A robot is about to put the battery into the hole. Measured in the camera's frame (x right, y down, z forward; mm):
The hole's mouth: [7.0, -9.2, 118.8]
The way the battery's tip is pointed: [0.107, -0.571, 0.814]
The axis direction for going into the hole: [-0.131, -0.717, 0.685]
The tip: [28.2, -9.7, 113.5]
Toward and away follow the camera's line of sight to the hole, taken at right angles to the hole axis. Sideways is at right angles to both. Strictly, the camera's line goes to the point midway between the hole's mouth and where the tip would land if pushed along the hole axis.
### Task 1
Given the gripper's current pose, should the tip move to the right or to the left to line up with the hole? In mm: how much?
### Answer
Left, 20.8 mm
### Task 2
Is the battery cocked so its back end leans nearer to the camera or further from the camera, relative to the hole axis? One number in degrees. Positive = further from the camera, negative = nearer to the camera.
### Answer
-15.4
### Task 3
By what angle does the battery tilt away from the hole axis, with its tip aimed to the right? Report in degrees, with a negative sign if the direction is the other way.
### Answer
+8.7
